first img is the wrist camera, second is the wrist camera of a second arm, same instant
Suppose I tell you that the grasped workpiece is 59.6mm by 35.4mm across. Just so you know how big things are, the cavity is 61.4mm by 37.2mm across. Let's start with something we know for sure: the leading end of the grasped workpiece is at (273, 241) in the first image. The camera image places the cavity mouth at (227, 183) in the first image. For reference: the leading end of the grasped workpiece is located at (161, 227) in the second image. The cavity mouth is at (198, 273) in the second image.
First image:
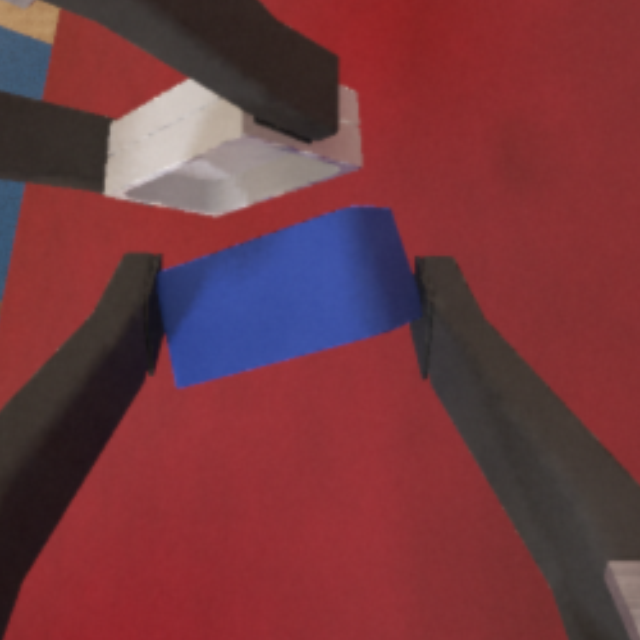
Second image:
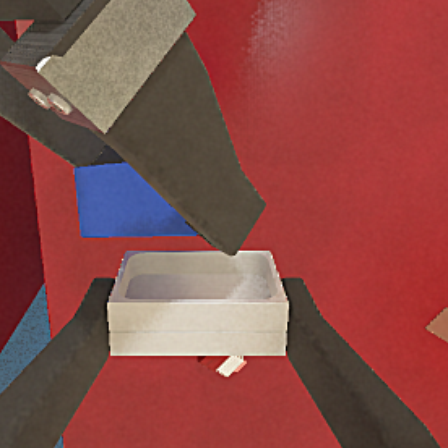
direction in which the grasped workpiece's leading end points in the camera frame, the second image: [0.09, 1.00, 0.04]
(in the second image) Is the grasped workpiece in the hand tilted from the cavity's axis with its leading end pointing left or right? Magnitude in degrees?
right, 4.6°
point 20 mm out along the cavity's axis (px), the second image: (198, 229)
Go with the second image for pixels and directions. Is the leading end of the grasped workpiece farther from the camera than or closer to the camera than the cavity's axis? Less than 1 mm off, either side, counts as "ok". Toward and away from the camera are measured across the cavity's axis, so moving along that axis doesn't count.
farther
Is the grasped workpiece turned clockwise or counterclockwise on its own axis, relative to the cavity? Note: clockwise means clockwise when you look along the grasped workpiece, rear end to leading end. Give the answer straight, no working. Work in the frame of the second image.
clockwise
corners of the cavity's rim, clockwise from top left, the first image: (115, 195), (243, 139), (349, 169), (215, 214)
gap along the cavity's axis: 18.6 mm
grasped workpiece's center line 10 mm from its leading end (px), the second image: (159, 203)
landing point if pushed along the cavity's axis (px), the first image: (272, 173)
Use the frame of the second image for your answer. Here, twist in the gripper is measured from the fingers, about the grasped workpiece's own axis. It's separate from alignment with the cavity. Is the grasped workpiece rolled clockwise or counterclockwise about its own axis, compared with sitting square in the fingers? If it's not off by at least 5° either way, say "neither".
counterclockwise
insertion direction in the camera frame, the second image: [0.00, 0.96, 0.28]
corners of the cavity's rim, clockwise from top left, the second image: (130, 252), (265, 252), (280, 299), (115, 299)
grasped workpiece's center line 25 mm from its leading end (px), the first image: (299, 338)
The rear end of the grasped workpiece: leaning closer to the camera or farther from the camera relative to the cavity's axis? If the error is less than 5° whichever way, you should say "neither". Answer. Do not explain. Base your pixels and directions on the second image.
farther
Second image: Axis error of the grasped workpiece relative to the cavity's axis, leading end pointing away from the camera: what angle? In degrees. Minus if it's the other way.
-14.6
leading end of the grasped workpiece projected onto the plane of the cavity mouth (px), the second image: (162, 268)
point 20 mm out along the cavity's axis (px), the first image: (226, 253)
